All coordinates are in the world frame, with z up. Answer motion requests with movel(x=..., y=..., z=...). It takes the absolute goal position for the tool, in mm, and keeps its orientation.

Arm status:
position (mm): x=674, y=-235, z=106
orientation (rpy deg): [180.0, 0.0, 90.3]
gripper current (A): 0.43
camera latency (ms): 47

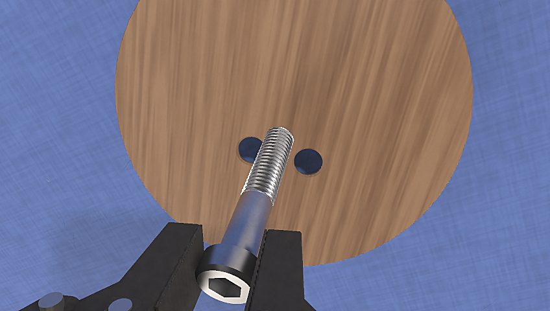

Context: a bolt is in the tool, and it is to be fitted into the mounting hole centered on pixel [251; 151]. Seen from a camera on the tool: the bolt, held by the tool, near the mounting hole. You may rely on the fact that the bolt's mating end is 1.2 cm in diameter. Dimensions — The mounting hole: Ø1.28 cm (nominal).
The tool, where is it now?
x=674, y=-235, z=106
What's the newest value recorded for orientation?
[180.0, 0.0, 90.3]
